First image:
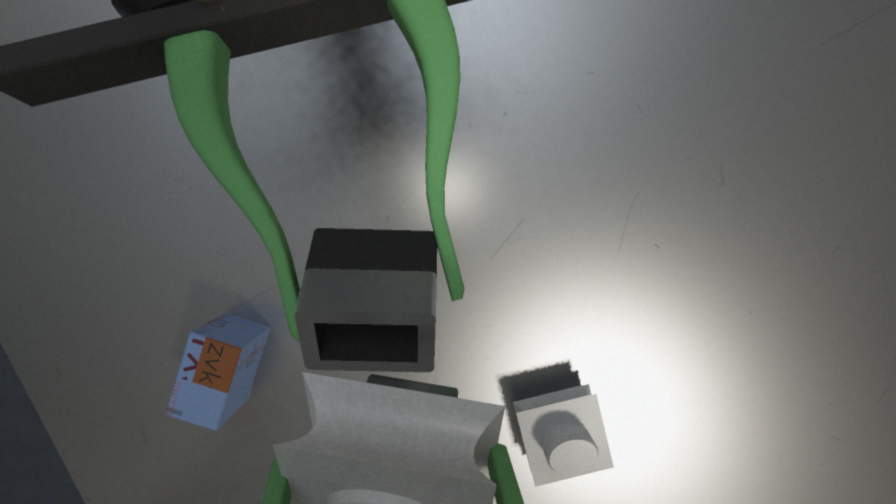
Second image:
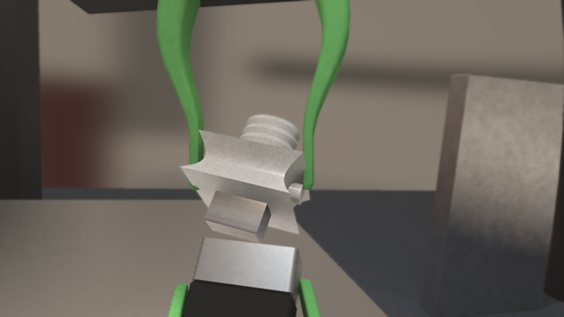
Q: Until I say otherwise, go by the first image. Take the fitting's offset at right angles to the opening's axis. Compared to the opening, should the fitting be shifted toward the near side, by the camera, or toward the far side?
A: Toward the near side, 5.3 mm.
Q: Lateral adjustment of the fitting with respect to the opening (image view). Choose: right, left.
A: Left
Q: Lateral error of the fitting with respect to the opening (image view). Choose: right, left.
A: Right
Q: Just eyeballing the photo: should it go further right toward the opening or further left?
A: It should go further left.
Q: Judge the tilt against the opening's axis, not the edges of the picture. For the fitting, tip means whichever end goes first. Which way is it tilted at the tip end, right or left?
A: right
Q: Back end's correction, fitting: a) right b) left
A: a
